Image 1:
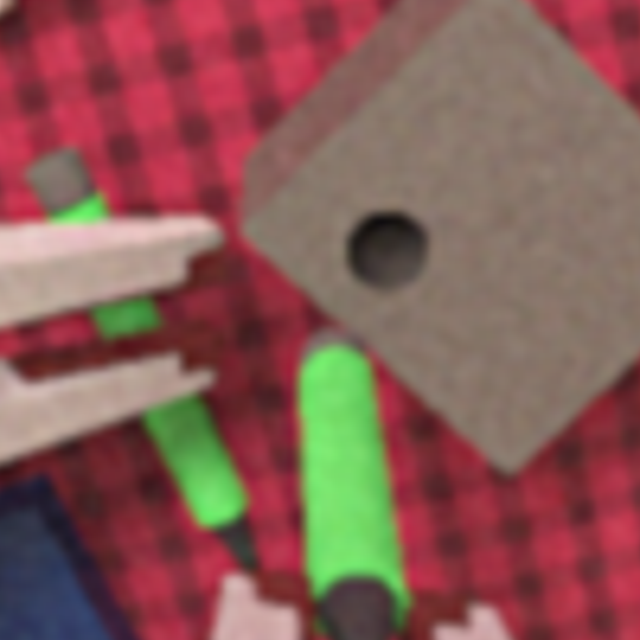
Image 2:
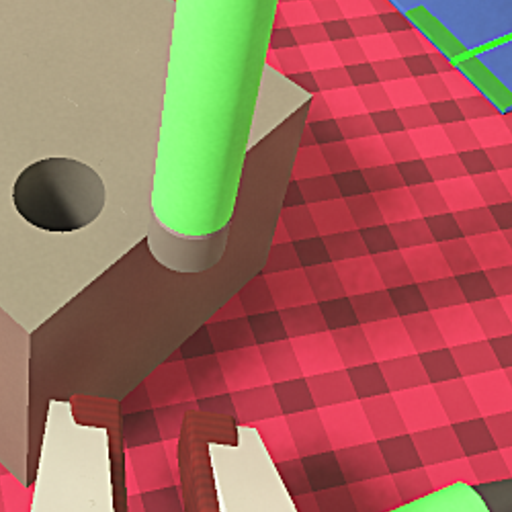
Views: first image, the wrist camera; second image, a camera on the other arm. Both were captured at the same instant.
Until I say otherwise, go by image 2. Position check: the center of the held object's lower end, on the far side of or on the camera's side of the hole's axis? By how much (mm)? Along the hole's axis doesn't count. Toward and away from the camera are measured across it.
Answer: Camera's side, 6.2 mm
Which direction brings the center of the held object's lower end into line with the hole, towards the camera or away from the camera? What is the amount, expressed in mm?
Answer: Away, 6.2 mm
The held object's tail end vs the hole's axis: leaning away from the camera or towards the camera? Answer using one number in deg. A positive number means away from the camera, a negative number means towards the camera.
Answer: 0
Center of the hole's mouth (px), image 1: (387, 250)
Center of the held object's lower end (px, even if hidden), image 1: (334, 358)
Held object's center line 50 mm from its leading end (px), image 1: (348, 500)
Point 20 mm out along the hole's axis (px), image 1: (397, 293)
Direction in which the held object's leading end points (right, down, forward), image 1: [-0.01, -0.25, 0.97]
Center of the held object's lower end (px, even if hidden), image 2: (185, 243)
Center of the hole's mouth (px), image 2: (59, 193)
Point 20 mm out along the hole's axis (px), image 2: (63, 100)
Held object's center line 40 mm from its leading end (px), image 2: (220, 41)
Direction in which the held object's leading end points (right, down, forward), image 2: [-0.05, 0.67, 0.74]
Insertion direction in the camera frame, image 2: [-0.06, 0.68, 0.74]
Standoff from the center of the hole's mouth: 0.2 mm
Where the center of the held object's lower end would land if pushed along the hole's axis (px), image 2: (185, 244)
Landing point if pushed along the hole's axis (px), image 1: (334, 358)
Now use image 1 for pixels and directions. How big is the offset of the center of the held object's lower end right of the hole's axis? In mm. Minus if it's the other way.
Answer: -10.8
